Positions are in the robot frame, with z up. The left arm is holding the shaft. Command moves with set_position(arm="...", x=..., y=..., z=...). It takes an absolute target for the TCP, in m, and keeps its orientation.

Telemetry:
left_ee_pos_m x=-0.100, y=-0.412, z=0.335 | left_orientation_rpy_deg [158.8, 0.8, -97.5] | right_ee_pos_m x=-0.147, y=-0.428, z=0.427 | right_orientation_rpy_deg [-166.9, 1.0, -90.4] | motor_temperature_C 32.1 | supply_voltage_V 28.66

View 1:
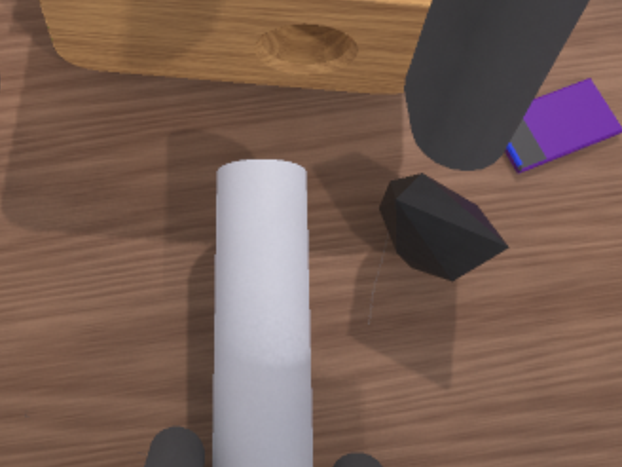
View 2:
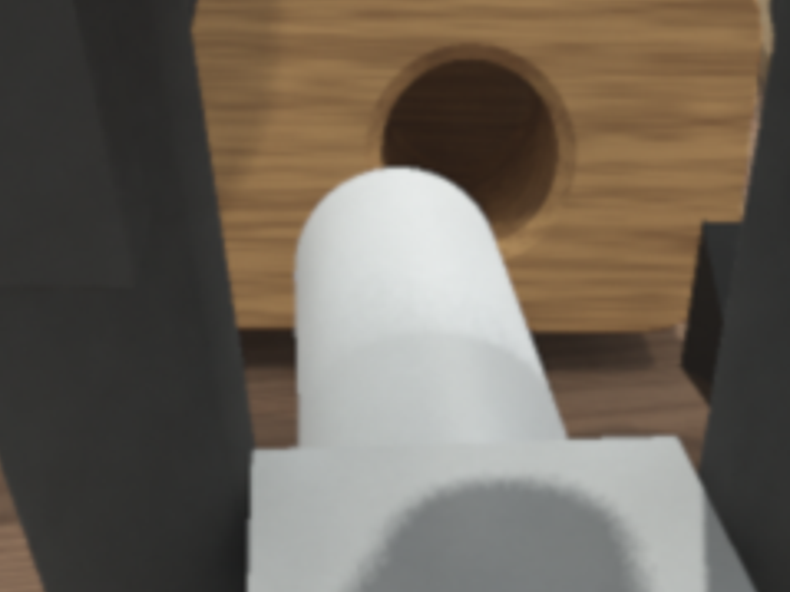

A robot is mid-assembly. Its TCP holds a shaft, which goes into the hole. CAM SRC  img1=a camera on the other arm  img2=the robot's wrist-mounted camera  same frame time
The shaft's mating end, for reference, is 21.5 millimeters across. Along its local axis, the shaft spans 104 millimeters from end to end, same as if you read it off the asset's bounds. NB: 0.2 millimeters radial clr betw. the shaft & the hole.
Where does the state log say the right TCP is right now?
x=-0.147, y=-0.428, z=0.427
